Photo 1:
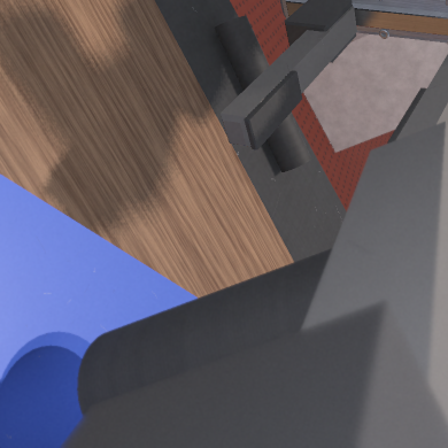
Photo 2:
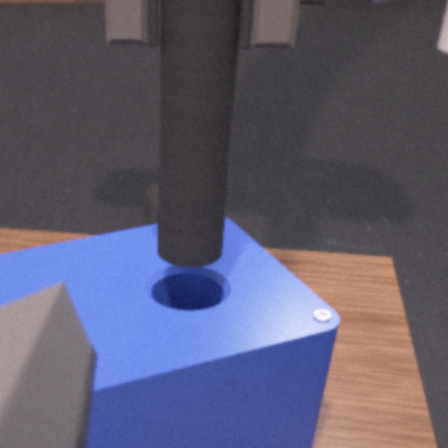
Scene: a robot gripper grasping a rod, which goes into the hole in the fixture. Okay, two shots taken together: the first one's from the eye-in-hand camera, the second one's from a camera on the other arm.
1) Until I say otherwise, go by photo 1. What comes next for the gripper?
It's lined up and straight, so push it straight in.
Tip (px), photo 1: [120, 385]
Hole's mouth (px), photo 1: [61, 406]
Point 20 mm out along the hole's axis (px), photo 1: [161, 370]
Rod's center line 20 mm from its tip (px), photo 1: [223, 348]
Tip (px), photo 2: [189, 251]
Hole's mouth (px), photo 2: [187, 286]
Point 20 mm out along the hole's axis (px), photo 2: [190, 226]
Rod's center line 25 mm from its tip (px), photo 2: [193, 168]
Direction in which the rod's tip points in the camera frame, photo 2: [0.02, 0.79, 0.61]
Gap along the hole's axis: 12.1 mm
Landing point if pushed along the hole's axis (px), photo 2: [187, 286]
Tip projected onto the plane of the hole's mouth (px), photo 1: [61, 407]
